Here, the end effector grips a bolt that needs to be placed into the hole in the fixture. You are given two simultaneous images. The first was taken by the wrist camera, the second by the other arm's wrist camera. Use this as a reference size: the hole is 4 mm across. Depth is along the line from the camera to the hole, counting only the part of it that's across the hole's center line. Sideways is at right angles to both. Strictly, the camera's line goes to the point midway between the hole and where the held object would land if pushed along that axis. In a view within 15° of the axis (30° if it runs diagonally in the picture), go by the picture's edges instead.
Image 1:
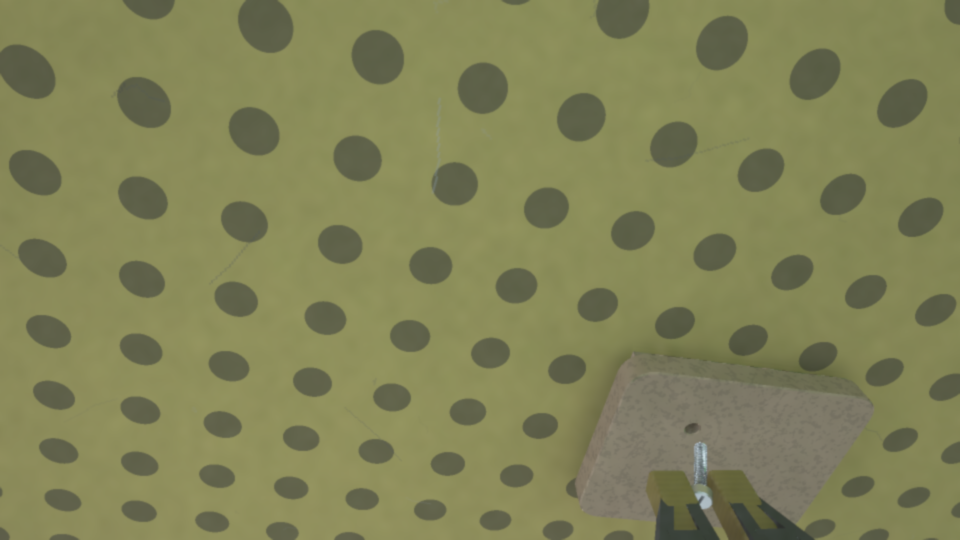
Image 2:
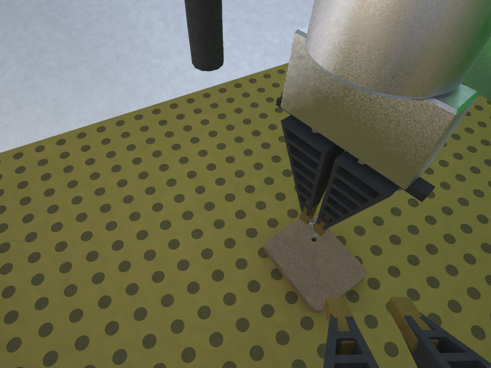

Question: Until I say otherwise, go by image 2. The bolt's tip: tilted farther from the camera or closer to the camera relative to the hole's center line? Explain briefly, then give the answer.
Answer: Tip at (315, 235)
10 mm back along its center line: (314, 227)
If it were straight, that would be at (317, 229)
The difference has a component of 1.3 px farther from the camera
At about 1.06 px/mm, that's 1.3 / 1.06 = 1.2 mm
Its back end leans asin(1.2 / 10) = 7° that way, so its tip points closer to the camera
Final answer: closer
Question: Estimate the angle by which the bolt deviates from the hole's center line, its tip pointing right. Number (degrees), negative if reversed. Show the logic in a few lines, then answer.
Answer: Tip at (315, 235)
10 mm back along its center line: (314, 227)
If it were straight, that would be at (317, 229)
The difference has a component of 4.3 px left
At about 1.28 px/mm, that's 4.3 / 1.28 = 3.4 mm
Its back end leans asin(3.4 / 10) = 20° that way, so its tip points right
Final answer: +20
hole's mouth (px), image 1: (692, 429)
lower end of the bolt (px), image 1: (700, 446)
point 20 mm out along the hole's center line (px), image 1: (722, 492)
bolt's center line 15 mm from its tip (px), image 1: (700, 492)
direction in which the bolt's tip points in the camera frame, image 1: [0.32, -0.48, 0.81]
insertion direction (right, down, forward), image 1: [-0.04, -0.51, 0.86]
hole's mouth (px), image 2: (314, 239)
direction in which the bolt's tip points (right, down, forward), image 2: [0.25, 0.77, 0.59]
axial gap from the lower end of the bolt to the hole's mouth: 6.2 mm
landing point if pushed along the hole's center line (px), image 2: (314, 239)
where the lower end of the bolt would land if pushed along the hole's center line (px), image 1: (692, 428)
